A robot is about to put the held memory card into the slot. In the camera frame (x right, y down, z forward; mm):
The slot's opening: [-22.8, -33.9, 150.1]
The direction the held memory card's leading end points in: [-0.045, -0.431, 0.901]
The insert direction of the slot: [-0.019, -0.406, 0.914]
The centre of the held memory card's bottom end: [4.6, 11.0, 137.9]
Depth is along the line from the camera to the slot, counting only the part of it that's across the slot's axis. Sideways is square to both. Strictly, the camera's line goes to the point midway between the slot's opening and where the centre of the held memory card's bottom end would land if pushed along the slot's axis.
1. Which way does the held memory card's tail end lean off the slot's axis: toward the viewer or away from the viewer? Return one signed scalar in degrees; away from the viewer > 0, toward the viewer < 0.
1.4

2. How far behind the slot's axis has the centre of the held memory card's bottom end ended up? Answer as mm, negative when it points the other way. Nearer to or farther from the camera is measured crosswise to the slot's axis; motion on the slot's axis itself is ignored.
32.3

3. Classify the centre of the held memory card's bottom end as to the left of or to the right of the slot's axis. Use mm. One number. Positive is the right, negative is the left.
31.4

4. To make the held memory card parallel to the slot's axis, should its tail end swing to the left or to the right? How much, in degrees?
1.7° left
